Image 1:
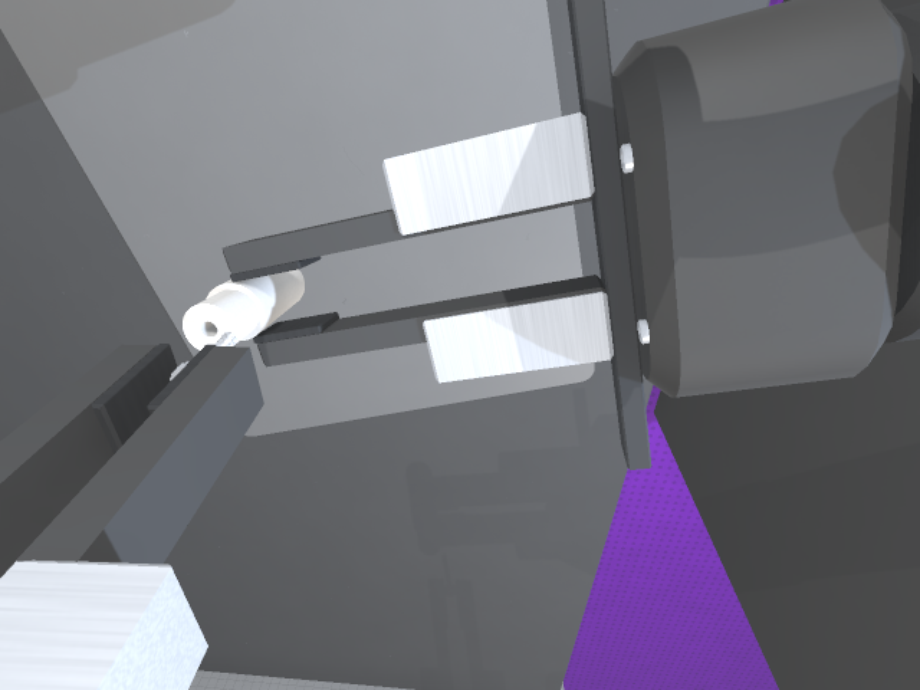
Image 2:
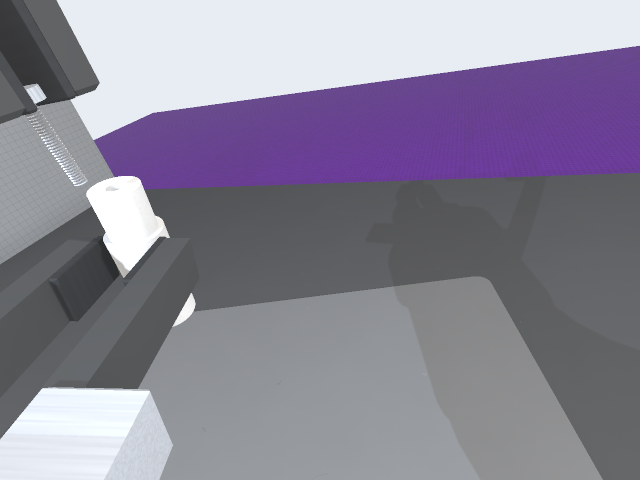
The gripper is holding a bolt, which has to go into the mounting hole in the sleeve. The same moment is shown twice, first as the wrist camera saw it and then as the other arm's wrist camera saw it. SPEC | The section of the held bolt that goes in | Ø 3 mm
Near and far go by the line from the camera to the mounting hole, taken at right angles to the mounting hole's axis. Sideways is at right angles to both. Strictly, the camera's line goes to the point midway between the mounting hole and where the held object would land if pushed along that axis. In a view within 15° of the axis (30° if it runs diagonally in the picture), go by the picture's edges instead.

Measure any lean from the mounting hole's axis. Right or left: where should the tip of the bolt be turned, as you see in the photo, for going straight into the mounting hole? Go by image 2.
left
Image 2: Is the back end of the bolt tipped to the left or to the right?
left
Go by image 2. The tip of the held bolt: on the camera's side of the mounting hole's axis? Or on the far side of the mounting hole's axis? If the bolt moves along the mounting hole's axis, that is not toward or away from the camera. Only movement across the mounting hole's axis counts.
Camera's side
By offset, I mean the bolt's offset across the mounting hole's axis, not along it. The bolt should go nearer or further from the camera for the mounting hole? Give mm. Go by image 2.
Further, 5.0 mm.
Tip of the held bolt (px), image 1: [230, 336]
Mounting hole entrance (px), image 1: [209, 329]
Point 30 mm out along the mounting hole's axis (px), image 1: [125, 384]
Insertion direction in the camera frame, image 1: [0.03, -0.37, 0.93]
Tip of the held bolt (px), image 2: [81, 182]
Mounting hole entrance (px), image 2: [114, 187]
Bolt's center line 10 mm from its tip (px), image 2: [51, 140]
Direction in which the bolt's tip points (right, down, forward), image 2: [0.17, 0.76, 0.62]
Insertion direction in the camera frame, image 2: [0.05, 0.78, 0.62]
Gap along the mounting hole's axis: 5.4 mm
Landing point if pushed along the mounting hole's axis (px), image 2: [92, 203]
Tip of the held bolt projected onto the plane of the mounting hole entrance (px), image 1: [241, 328]
